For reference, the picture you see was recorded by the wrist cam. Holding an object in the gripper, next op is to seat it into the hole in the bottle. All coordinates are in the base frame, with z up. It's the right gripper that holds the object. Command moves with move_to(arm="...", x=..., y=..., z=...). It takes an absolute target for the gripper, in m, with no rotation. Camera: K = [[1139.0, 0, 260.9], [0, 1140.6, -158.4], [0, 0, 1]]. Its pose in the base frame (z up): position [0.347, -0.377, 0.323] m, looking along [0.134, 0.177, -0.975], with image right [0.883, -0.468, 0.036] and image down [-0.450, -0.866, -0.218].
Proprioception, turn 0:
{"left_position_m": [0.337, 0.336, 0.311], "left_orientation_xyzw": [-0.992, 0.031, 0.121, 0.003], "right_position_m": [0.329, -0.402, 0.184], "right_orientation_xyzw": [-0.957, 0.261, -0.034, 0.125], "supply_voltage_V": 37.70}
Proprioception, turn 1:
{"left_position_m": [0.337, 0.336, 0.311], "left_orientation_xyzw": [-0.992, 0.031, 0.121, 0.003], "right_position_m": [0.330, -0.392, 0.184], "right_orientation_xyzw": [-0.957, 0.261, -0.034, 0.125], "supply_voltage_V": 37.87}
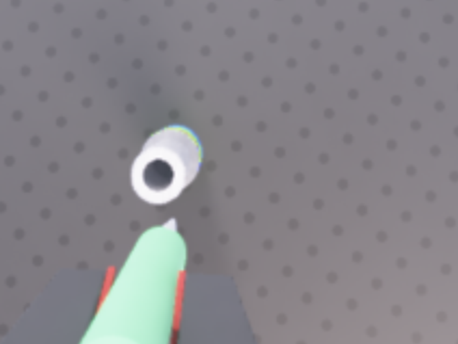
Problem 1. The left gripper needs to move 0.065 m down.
move_to(arm="left", x=0.337, y=0.336, z=0.246)
